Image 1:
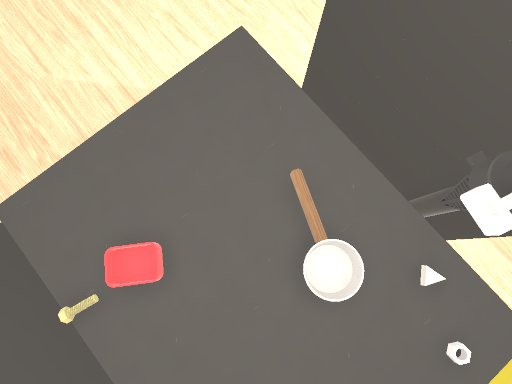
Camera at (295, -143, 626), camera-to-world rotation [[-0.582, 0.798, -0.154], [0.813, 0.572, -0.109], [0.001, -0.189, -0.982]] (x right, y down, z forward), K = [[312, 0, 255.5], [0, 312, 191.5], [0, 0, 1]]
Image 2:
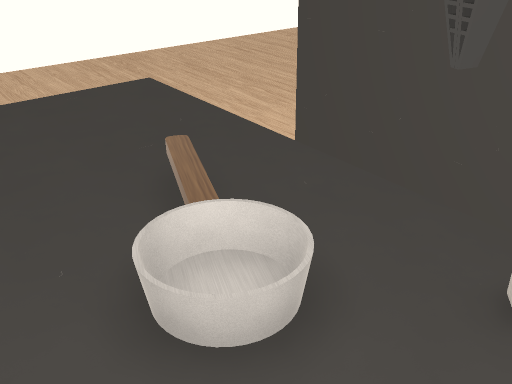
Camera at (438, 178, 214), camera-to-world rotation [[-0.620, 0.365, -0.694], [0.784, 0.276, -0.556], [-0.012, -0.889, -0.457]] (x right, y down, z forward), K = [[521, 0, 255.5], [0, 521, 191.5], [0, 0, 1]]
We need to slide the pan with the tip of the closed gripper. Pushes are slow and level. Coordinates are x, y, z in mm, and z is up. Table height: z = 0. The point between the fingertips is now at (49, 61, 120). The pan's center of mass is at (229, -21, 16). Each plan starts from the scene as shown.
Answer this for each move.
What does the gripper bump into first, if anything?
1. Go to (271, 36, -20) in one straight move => The pan
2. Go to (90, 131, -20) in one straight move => The table
